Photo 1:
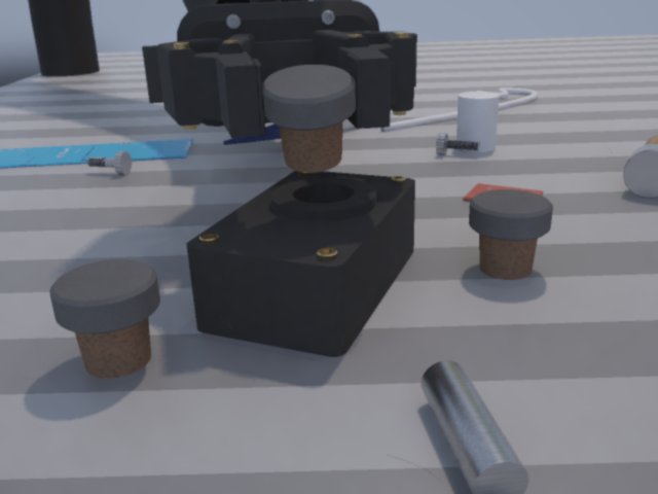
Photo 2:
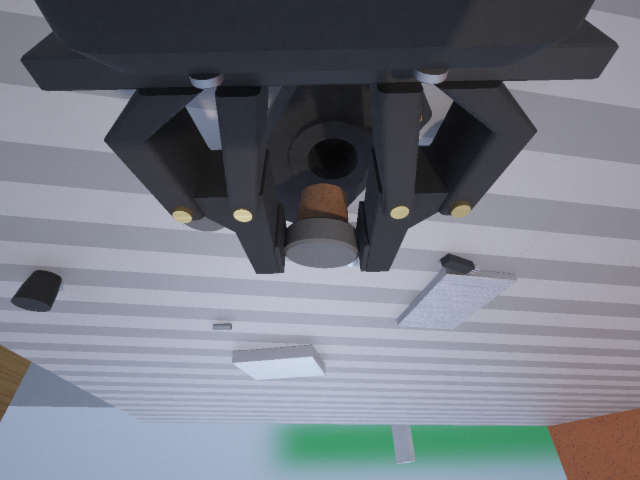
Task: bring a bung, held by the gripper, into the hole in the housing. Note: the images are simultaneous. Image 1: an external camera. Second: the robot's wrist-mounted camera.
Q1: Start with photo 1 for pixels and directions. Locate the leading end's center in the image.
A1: (313,158)
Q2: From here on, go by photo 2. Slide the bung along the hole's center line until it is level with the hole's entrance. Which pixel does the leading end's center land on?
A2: (323,173)
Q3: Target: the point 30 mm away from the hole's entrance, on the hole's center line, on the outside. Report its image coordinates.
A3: (336,220)
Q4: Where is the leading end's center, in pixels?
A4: (323,196)
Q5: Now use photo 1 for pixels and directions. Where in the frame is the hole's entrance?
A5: (323,193)
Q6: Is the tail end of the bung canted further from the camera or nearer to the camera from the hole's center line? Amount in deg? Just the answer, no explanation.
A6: 13° nearer
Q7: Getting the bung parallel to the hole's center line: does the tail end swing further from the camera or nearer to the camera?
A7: Further
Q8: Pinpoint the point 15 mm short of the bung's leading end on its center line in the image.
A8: (309,110)
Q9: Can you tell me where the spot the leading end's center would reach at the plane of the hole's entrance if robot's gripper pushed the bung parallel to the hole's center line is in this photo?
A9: (315,200)
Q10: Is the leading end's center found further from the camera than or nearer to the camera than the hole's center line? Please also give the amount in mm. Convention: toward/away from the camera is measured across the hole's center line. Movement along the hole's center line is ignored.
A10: 6.5 mm nearer
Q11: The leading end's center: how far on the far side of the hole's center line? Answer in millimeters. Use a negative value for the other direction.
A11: -6.5
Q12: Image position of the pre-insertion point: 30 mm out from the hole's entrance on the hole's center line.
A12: (320,95)
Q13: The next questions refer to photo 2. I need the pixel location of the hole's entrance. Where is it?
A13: (332,160)
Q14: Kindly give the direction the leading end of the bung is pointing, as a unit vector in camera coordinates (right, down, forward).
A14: [0.04, -0.91, 0.41]
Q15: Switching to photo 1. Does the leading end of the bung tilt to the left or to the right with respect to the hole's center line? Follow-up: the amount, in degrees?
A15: 1° right
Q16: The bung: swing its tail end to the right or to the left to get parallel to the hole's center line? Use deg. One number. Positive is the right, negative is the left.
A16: +1
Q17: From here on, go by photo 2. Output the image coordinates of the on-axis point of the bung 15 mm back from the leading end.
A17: (322,233)
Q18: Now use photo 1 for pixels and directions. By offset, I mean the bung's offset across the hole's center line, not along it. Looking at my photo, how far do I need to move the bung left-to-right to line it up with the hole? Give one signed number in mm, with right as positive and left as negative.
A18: +2.7 mm
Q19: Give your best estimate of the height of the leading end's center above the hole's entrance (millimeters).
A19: 13.0
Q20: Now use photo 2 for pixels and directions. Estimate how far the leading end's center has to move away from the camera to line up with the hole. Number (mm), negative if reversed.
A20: -6.0
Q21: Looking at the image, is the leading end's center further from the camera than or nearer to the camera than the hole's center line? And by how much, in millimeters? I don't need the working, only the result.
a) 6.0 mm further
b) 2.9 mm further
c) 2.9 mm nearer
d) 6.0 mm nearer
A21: a
